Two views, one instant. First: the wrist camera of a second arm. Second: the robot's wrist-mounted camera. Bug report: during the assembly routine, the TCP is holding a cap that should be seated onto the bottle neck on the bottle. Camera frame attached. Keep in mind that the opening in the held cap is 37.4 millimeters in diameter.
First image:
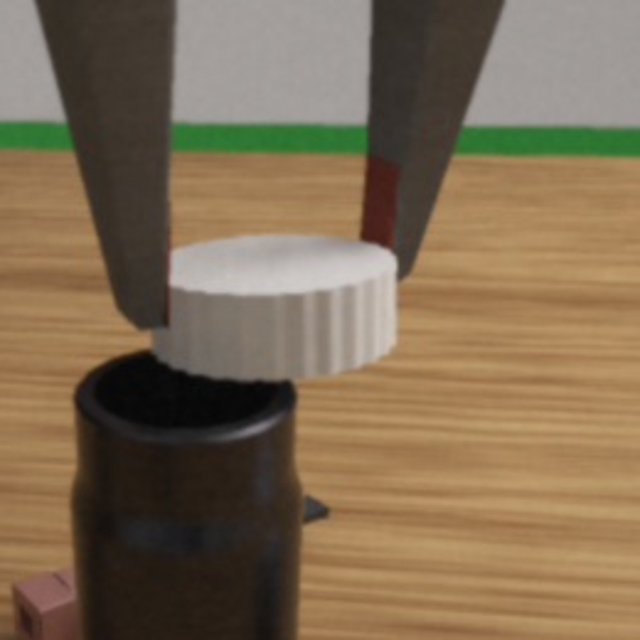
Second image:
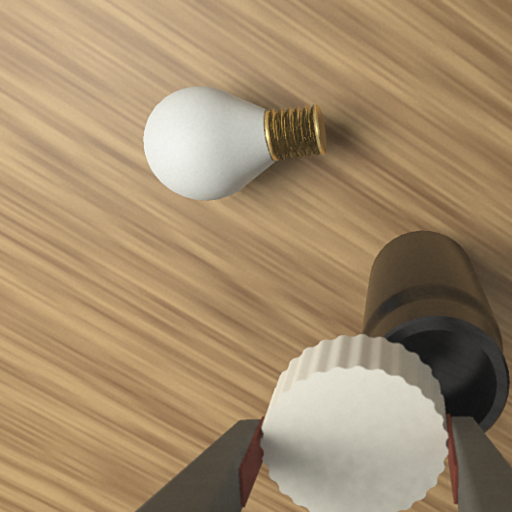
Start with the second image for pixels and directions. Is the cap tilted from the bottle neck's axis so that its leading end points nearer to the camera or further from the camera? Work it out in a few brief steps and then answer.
Leading end at (358, 410)
10 mm back along its center line: (355, 437)
If it were straight, that would be at (356, 433)
The difference has a component of 4.0 px further from the camera
At about 3.96 px/mm, that's 4.0 / 3.96 = 1.0 mm
Its back end leans asin(1.0 / 10) = 6° that way, so its leading end points nearer to the camera
Answer: nearer
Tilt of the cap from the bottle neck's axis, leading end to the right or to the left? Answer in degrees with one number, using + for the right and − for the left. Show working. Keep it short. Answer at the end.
Leading end at (358, 410)
10 mm back along its center line: (355, 437)
If it were straight, that would be at (356, 433)
The difference has a component of 0.2 px to the left
At about 4.43 px/mm, that's 0.2 / 4.43 = 0.0 mm
Its back end leans asin(0.0 / 10) = 0° that way
Answer: 0
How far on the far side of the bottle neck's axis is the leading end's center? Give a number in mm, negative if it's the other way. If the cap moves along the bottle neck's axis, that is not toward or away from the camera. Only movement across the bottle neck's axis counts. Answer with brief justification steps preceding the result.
The second image: leading end at (358, 410), bottle neck at (435, 387)
The first image: leading end at (271, 340), bottle neck at (184, 387)
Let g be the gap along the axis, d the offset away from the second image's camera, and s the offset to the right in the second image
s ≈ -18.8 mm
In the second image it looks 3.2 mm out along the axis: 0.47 g + 0.88 d + 0.12 s = 3.2
In the first image it looks 7.9 mm out along the axis: 0.91 g + 0.38 d - 0.19 s = 7.9
Solving: g = 2.8 mm, d = 4.7 mm
Answer: 4.7
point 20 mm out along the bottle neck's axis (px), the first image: (183, 271)
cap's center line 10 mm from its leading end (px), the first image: (269, 283)
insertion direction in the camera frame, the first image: [0.02, 0.90, 0.43]
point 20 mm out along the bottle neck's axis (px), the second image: (441, 431)
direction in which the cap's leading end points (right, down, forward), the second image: [-0.01, -0.33, 0.94]
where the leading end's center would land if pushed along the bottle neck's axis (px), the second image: (359, 404)
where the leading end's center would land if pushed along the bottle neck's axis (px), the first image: (270, 356)
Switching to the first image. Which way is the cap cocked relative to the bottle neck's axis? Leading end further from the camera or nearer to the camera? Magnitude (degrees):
nearer, 5°
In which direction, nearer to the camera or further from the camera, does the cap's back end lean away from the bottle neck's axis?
further
